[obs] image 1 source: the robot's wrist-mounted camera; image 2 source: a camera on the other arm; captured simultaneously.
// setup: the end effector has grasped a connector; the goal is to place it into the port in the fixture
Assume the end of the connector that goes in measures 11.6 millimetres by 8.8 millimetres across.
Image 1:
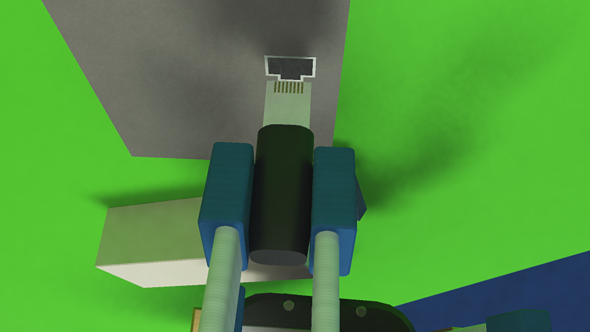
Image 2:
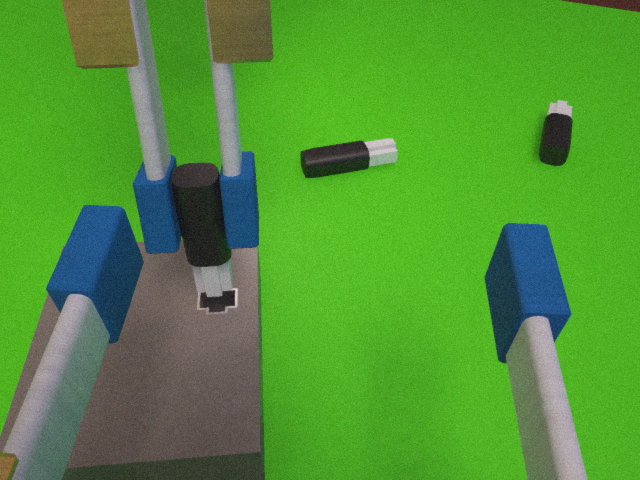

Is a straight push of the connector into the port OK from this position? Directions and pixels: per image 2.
Yes. It's lined up and straight, so guide it straight in.
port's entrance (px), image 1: (290,66)
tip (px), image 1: (289,88)
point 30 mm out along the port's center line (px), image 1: (283,164)
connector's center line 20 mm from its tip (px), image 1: (284,153)
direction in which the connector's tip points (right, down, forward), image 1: [0.05, -0.89, 0.46]
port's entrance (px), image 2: (217,299)
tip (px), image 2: (215,284)
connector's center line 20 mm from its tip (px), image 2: (207,242)
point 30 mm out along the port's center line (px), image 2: (206,237)
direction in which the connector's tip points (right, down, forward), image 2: [0.00, 0.72, 0.69]
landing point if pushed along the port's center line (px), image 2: (217,298)
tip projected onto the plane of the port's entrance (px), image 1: (290,66)
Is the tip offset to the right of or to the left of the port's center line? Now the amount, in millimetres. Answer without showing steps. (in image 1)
0.1 mm right
